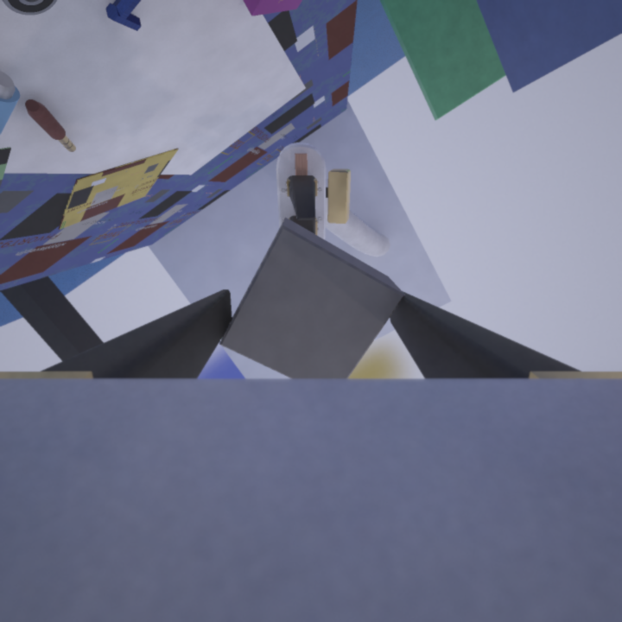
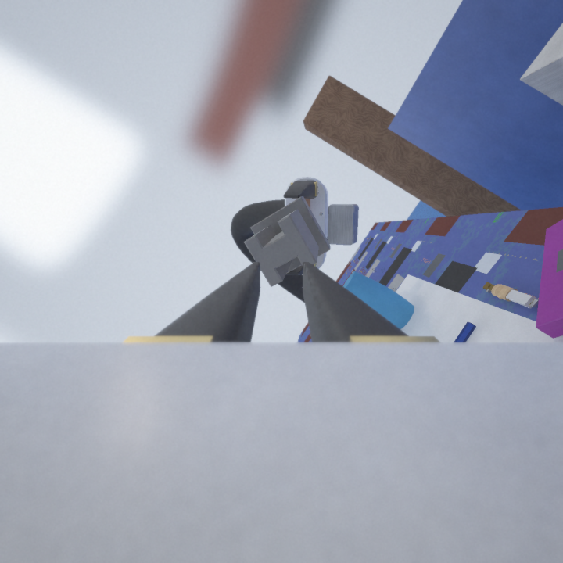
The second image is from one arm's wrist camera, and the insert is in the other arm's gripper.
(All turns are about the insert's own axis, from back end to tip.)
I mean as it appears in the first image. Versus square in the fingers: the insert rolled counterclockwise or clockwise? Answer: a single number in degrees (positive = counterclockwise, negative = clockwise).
-30
